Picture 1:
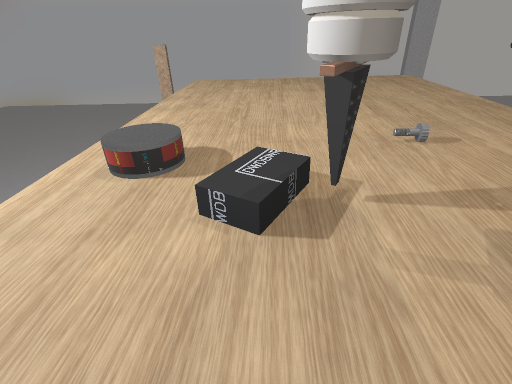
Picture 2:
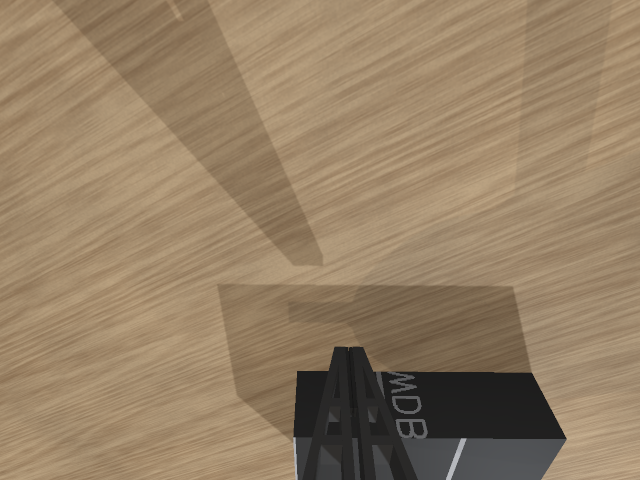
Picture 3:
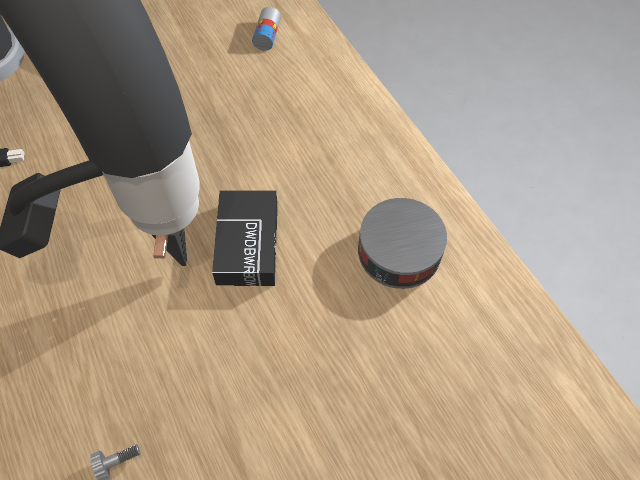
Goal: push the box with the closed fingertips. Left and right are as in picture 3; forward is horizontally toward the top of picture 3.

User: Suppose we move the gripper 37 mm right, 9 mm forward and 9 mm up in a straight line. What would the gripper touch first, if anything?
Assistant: The box
